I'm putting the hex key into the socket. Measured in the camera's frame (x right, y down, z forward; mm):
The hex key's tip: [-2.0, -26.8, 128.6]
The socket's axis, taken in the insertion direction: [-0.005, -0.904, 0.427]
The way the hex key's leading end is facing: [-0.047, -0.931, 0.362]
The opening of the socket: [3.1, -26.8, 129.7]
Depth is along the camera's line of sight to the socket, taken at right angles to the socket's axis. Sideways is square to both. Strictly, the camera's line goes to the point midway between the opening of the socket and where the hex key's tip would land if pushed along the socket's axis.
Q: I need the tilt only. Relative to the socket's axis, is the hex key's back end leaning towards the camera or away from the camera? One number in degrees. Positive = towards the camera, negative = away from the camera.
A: -4

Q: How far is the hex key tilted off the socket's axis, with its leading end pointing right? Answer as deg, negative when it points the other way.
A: -2

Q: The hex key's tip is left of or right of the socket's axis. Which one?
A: Left

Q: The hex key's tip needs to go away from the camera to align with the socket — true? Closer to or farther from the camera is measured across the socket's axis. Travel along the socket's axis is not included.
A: Yes
